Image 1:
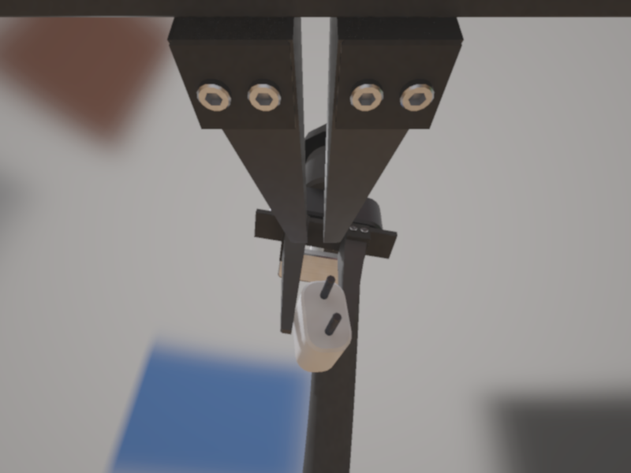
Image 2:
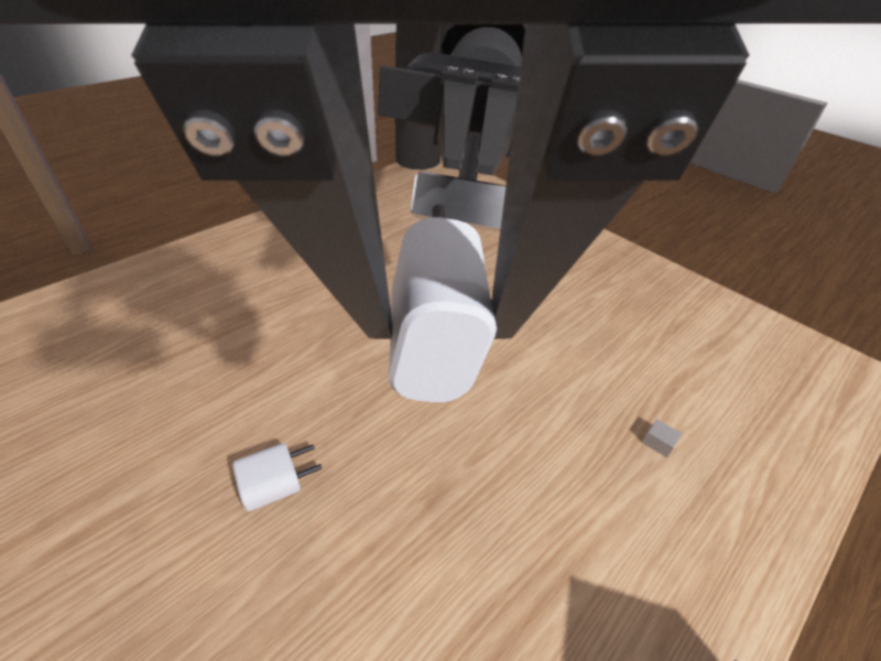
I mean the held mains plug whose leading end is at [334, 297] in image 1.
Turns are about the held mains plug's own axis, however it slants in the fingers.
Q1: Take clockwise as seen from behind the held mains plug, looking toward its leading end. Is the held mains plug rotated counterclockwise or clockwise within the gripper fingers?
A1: clockwise
